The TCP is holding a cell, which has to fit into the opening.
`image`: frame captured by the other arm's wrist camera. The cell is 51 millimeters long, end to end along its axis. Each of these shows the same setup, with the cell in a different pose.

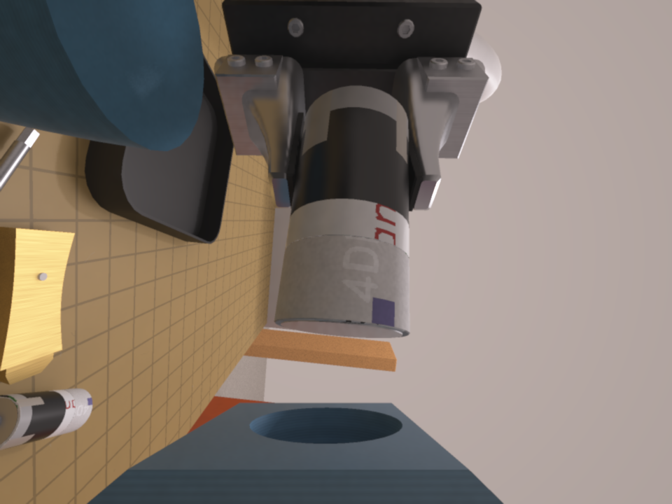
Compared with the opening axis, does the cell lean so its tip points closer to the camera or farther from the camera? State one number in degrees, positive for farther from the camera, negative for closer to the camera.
-2
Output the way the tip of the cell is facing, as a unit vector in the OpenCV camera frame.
[-0.09, 0.93, -0.35]
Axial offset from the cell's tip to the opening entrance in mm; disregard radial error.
16 mm

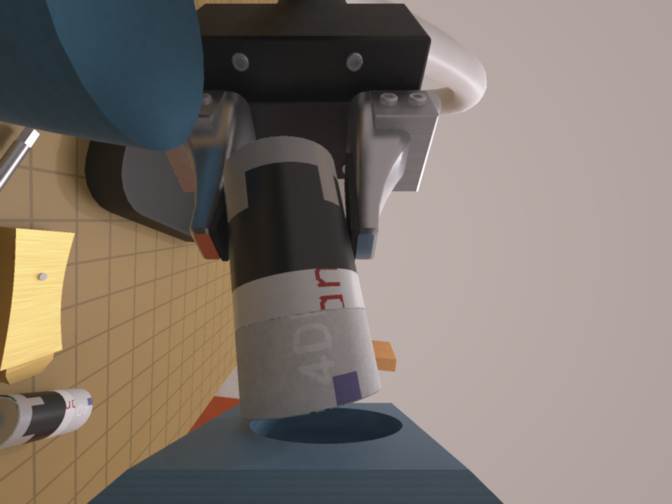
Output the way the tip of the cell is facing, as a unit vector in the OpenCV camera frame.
[0.17, 0.93, -0.31]
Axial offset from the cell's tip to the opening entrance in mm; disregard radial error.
3 mm
